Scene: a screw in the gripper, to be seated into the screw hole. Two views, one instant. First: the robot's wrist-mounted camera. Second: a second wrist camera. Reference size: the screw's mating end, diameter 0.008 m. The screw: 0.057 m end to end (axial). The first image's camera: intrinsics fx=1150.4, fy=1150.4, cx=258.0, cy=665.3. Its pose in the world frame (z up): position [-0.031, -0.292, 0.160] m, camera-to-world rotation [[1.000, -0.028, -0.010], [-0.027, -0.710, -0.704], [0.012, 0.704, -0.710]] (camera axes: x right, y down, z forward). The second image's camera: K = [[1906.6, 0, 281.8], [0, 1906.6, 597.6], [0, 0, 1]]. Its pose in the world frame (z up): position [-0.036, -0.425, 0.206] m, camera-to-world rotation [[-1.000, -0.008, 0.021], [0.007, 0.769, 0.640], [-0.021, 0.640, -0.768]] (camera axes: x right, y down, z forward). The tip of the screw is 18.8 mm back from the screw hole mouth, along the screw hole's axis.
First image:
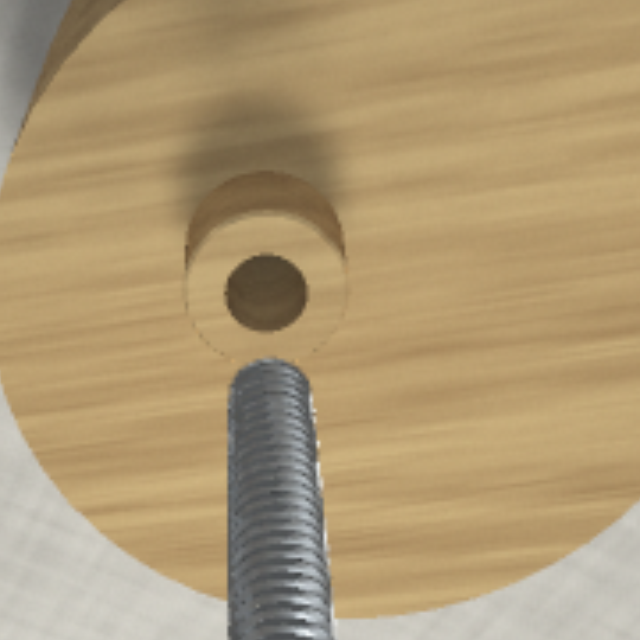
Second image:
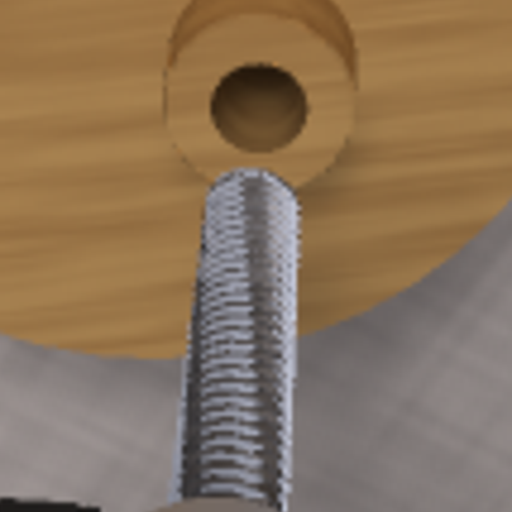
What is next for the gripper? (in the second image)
It's lined up and straight, so push it straight in.
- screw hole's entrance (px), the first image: [266, 294]
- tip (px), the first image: [269, 393]
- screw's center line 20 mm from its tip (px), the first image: [276, 524]
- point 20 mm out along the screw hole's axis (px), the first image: [270, 397]
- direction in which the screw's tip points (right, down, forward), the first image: [-0.02, -0.70, 0.72]
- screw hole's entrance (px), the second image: [259, 109]
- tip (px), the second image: [252, 207]
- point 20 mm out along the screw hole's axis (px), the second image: [251, 217]
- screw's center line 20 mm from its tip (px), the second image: [241, 339]
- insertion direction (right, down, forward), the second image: [0.02, -0.64, 0.77]
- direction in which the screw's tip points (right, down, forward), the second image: [0.03, -0.65, 0.76]
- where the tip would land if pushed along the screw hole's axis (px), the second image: [259, 106]
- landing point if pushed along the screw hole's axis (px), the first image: [266, 297]
